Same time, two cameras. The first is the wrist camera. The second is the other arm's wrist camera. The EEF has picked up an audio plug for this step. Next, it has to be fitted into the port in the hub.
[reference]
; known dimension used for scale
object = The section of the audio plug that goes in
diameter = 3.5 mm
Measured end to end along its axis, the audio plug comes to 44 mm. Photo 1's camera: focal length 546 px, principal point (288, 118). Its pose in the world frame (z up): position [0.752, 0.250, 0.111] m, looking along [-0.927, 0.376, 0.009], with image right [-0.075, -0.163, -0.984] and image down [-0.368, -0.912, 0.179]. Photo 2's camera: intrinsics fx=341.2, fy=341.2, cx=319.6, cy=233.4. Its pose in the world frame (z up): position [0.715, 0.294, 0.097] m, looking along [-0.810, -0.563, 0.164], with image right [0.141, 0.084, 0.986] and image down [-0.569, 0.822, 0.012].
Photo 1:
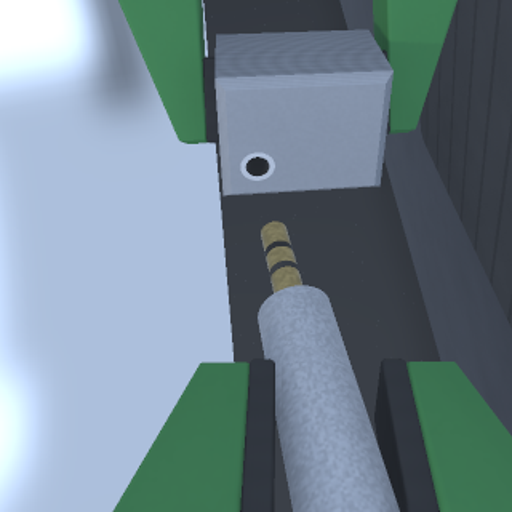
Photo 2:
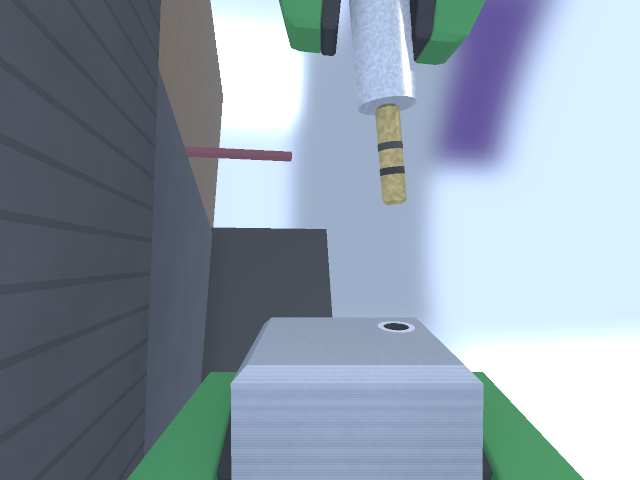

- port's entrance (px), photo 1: (257, 166)
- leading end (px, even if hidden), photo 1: (273, 229)
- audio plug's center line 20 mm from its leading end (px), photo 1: (306, 359)
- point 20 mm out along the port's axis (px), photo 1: (266, 254)
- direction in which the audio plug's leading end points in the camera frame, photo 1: [-0.19, -0.49, 0.85]
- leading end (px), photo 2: (394, 204)
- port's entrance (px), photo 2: (396, 326)
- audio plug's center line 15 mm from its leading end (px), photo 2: (386, 99)
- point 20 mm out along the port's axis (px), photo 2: (396, 198)
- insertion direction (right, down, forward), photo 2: [0.00, 1.00, 0.03]
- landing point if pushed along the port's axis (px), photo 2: (394, 333)
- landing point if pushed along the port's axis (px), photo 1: (263, 149)
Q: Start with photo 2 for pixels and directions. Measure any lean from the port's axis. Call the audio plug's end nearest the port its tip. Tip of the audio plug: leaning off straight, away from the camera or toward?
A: Away
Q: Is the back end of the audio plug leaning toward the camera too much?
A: Yes
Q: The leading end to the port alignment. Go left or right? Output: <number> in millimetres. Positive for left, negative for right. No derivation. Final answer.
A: -0.3
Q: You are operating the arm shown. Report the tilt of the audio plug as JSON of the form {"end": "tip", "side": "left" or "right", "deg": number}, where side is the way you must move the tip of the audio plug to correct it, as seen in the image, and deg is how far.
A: {"end": "tip", "side": "left", "deg": 5}
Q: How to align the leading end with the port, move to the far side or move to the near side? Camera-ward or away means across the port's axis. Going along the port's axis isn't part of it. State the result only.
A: far side
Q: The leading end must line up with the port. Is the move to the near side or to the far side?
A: far side
